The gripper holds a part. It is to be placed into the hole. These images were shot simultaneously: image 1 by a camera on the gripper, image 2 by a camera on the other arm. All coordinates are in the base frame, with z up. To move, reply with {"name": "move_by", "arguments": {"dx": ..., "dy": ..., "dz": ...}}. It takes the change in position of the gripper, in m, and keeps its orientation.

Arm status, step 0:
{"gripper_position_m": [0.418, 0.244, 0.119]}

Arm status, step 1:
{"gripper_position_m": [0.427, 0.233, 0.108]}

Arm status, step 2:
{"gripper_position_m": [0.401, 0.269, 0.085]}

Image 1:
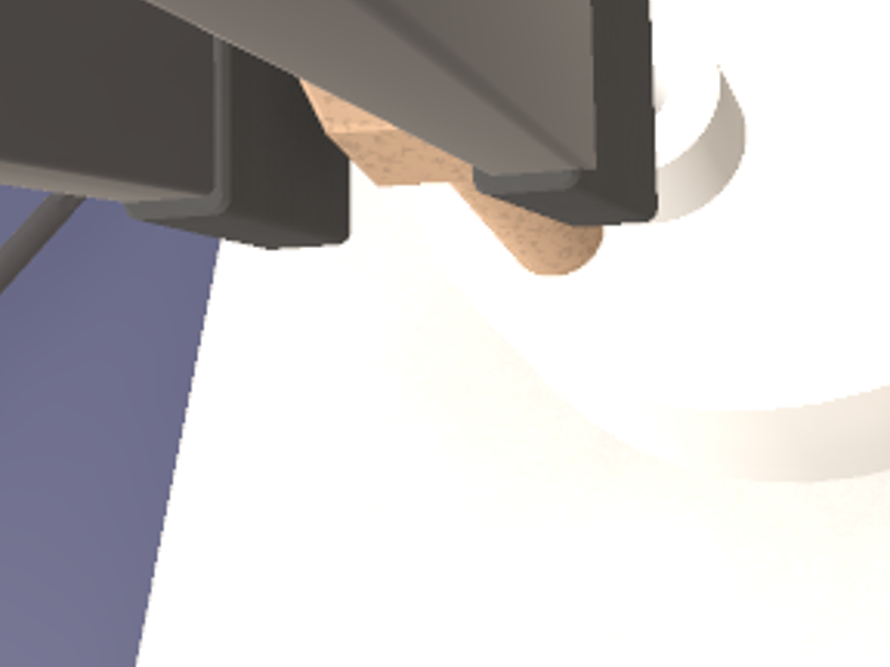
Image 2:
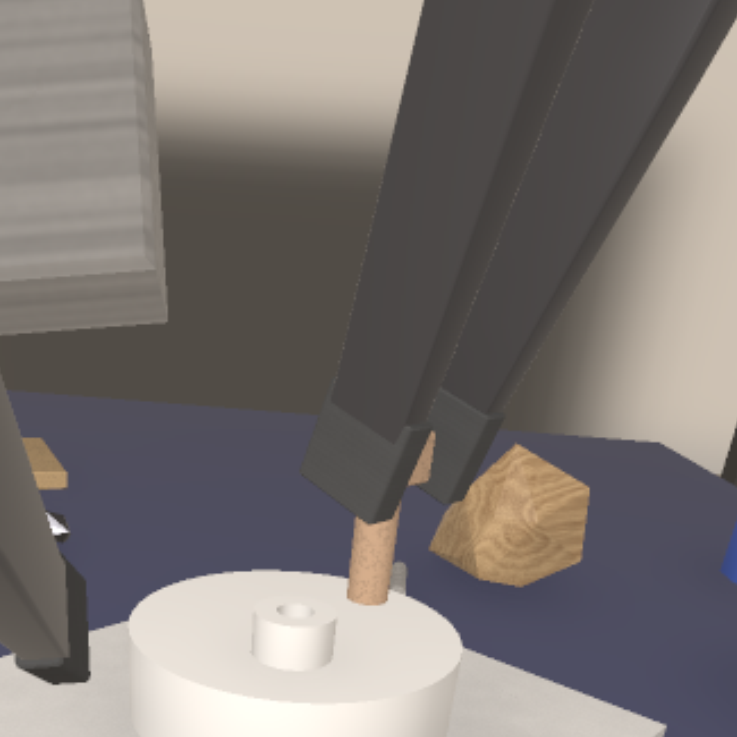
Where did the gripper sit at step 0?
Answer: [0.418, 0.244, 0.119]
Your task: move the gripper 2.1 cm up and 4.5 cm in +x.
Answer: {"name": "move_by", "arguments": {"dx": 0.045, "dy": 0.000, "dz": 0.021}}
